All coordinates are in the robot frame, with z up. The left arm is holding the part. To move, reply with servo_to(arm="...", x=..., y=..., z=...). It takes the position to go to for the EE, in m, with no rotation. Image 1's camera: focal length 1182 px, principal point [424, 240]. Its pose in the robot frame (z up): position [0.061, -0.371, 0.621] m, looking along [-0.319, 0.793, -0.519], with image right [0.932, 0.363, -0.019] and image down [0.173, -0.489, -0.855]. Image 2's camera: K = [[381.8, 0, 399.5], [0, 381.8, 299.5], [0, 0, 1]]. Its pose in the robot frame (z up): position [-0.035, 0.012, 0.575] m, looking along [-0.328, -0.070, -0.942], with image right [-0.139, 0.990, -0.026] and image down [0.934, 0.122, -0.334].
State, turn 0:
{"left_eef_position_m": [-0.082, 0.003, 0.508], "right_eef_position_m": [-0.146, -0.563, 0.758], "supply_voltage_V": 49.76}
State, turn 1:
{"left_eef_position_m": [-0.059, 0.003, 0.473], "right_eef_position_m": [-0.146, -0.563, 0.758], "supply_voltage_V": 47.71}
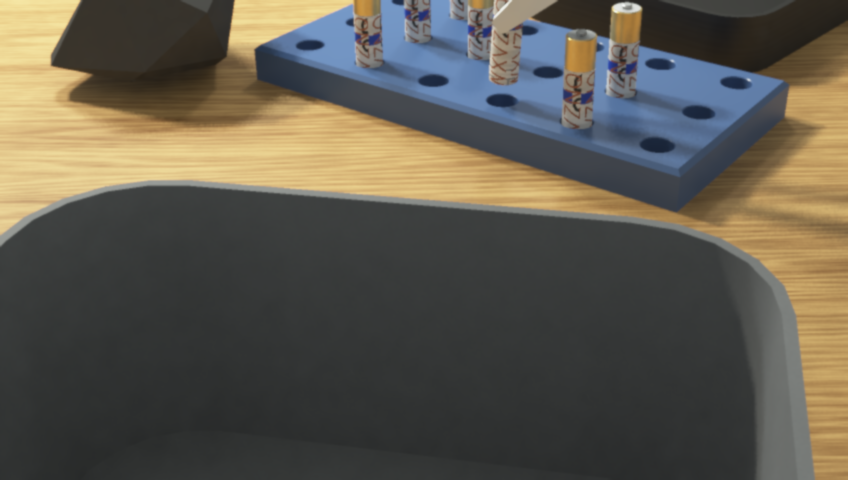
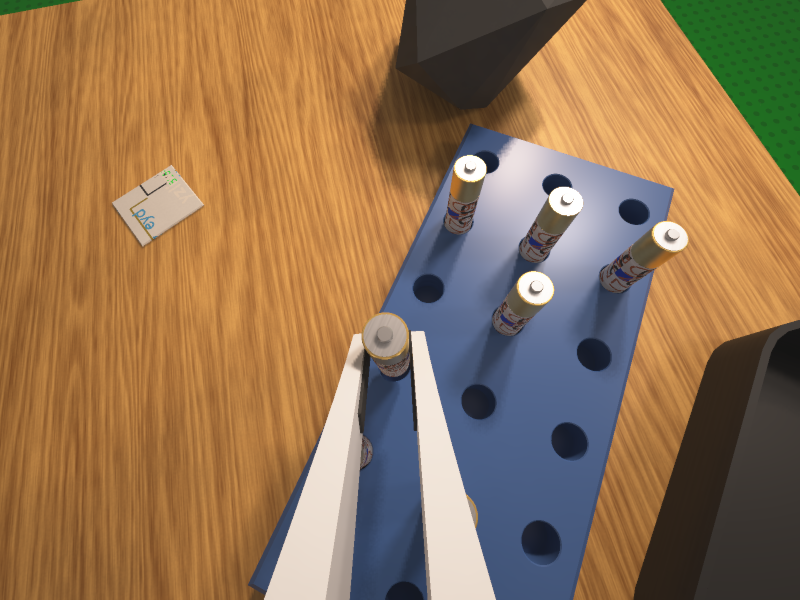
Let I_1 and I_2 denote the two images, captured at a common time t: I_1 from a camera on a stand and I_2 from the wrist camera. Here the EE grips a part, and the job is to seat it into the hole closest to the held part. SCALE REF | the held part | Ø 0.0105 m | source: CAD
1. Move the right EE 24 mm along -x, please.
servo_to(arm="right", x=-0.170, y=-0.563, z=0.758)
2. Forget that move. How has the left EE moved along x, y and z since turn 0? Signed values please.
[0.023, 0.000, -0.035]
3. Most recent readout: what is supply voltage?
47.71 V
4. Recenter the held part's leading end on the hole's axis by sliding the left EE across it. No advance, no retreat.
servo_to(arm="left", x=-0.059, y=0.003, z=0.473)
